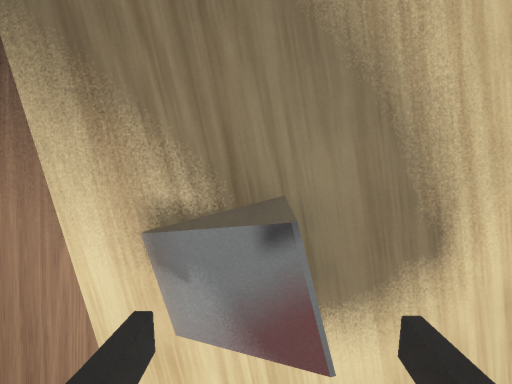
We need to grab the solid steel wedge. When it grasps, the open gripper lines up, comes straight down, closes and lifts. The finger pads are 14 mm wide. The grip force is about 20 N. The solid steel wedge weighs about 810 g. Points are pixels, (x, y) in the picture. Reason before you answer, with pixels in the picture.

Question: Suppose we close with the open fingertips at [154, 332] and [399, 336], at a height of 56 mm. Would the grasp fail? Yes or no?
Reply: Way in: clear.
Between the pads: nothing. They close 9 mm short of it.
Answer: Yes
